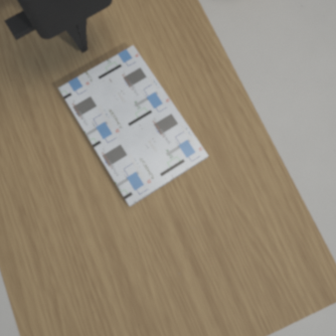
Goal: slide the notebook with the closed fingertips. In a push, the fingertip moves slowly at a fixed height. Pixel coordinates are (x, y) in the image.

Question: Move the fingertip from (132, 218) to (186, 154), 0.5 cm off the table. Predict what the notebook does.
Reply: It slides, and turns counterclockwise by about 10° (seen from above).
